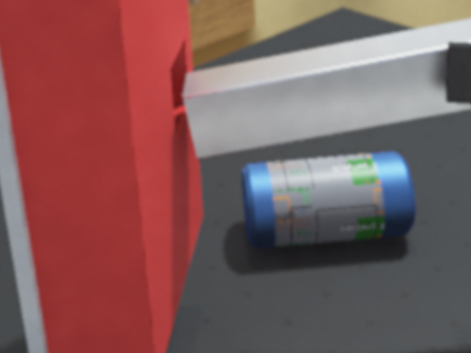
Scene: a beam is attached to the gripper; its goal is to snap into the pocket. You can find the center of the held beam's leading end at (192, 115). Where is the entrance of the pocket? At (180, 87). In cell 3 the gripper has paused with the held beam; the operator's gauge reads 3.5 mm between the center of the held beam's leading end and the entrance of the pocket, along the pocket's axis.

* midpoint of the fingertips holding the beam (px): (444, 64)
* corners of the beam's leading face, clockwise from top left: (187, 71), (201, 132), (198, 161), (182, 96)
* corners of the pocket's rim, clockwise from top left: (184, 38), (189, 103), (175, 139), (170, 69)
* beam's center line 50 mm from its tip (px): (363, 83)
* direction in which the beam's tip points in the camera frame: [-0.98, 0.19, 0.08]
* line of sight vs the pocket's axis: 78°
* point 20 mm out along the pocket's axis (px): (249, 88)
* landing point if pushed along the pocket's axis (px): (180, 115)
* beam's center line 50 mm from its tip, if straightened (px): (368, 120)

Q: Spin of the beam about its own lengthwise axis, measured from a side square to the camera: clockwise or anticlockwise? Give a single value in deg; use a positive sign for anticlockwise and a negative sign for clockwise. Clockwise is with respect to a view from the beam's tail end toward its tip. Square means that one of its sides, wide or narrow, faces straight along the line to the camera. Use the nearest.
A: 22

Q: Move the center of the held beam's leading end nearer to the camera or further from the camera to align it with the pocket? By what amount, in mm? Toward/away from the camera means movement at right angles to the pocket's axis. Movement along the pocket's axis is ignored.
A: Unclear from this view: probably between 11.0 mm nearer and 0.0 mm. I'd look again from closer, or from another side.

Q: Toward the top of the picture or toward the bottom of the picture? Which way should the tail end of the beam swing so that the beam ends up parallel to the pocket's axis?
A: down

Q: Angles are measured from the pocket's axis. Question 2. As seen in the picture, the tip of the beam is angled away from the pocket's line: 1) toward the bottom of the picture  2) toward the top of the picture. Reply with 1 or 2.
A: 1

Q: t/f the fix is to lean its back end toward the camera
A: true

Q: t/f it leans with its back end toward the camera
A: false
